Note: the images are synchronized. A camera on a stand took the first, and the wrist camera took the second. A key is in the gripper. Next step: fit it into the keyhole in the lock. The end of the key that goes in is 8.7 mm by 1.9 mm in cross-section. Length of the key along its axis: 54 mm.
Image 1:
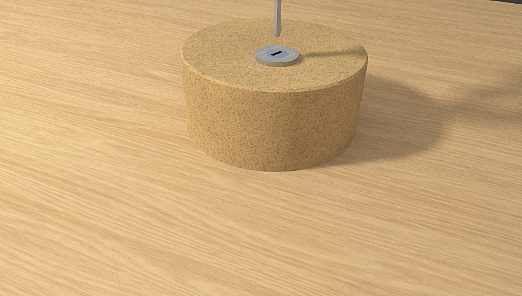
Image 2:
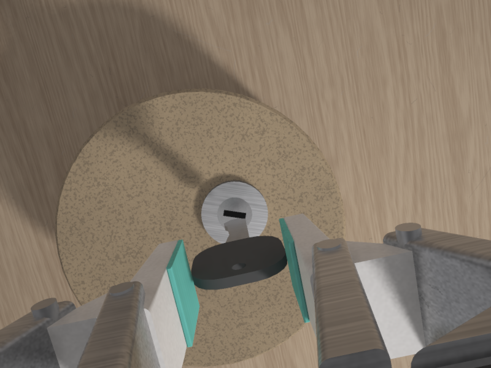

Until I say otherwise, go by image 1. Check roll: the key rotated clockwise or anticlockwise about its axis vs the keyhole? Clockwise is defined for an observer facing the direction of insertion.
anticlockwise
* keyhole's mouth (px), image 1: (276, 53)
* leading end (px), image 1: (277, 36)
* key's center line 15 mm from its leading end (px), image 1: (278, 12)
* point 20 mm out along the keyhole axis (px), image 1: (278, 22)
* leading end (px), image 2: (234, 221)
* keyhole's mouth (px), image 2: (234, 214)
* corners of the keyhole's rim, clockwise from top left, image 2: (224, 209), (246, 213), (245, 219), (223, 215)
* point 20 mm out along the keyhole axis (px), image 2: (234, 228)
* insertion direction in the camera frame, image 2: [-0.03, -0.18, 0.98]
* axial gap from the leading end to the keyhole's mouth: 10.9 mm
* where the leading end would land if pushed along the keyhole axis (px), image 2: (234, 214)
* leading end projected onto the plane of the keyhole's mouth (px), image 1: (276, 53)
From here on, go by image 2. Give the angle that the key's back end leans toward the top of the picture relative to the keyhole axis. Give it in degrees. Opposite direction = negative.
0
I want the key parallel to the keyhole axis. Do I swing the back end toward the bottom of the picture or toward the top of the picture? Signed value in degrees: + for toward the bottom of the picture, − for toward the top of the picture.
0
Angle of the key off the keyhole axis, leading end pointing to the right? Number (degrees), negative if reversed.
-2
